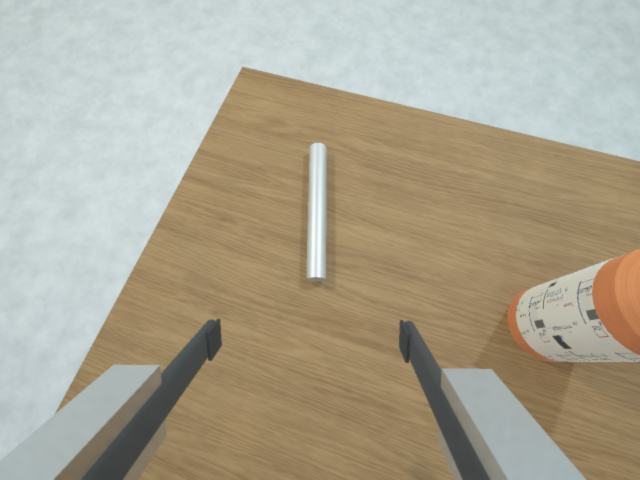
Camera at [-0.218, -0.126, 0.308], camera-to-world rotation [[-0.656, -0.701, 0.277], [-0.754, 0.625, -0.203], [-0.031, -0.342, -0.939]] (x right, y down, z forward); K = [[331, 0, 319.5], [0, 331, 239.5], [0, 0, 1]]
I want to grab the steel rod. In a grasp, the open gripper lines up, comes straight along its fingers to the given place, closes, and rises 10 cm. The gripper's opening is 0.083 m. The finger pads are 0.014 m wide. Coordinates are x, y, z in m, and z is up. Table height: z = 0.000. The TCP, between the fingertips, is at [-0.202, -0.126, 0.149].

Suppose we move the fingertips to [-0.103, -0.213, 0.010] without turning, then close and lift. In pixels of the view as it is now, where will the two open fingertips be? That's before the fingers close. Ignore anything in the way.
[278, 207] and [361, 207]

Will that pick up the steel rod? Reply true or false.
true

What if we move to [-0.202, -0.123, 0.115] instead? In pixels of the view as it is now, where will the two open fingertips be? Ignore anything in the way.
[235, 340] and [383, 341]

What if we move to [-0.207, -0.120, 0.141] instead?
[220, 350] and [393, 352]
